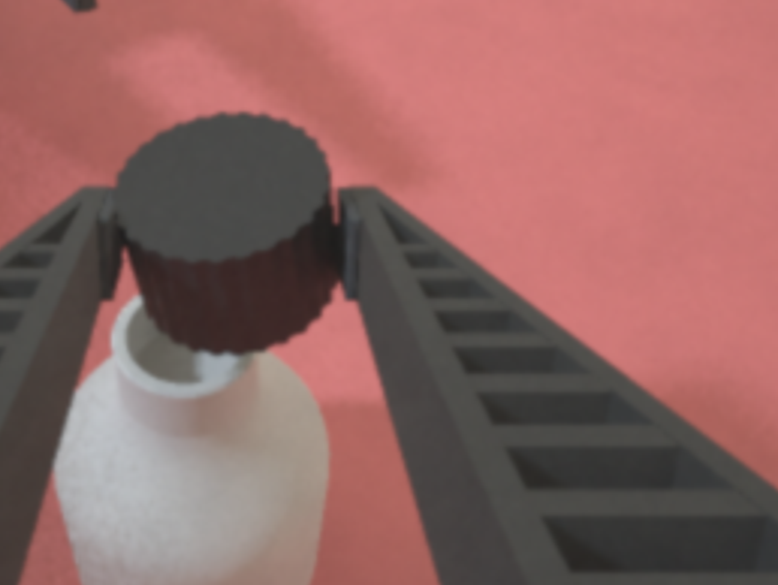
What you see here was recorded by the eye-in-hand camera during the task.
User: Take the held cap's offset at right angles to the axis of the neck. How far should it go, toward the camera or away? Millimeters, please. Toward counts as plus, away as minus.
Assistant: -1.1 mm

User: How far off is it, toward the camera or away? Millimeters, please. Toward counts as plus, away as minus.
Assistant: +1.1 mm

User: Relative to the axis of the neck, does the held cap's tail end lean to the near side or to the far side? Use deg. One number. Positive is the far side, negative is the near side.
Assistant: 0

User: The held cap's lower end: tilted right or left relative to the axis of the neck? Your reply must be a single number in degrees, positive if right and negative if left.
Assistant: 8

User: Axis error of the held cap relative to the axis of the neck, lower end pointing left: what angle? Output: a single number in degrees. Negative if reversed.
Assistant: -8

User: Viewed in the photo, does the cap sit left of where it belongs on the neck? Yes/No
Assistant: No

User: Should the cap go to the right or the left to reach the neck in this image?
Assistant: The left
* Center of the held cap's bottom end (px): [238, 275]
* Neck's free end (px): [186, 333]
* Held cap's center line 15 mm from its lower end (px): [226, 212]
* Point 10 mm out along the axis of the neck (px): [184, 297]
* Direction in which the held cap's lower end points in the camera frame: [0.14, 0.71, 0.69]
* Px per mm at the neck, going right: 5.5
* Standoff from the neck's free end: 16.5 mm
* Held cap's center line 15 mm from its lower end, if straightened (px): [239, 211]
